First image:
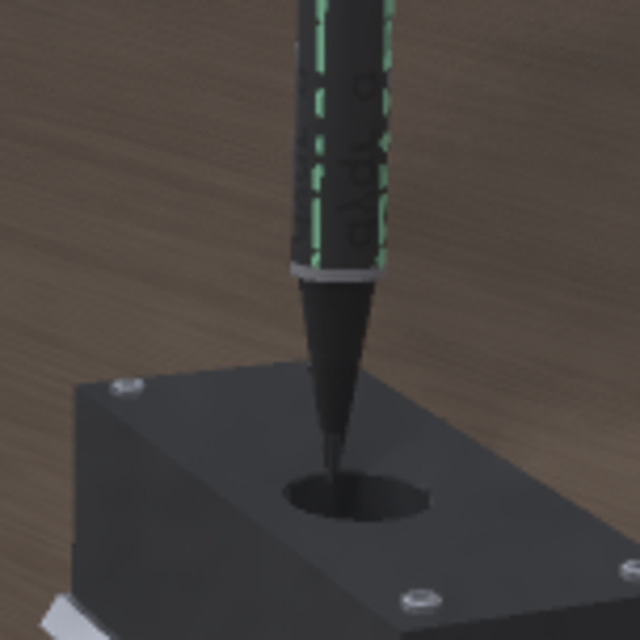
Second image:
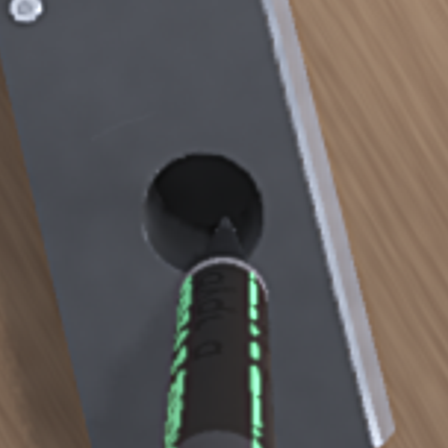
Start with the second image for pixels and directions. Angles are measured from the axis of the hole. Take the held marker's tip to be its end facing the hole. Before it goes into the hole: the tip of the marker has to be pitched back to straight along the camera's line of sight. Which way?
Away from the lens
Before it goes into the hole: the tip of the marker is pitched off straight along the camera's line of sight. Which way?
Toward the lens
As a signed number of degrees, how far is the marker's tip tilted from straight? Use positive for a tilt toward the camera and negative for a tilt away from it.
+4°
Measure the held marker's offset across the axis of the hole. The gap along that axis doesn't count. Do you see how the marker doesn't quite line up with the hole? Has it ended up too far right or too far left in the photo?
It's ended up too far right.
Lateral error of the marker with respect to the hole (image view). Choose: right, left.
Right
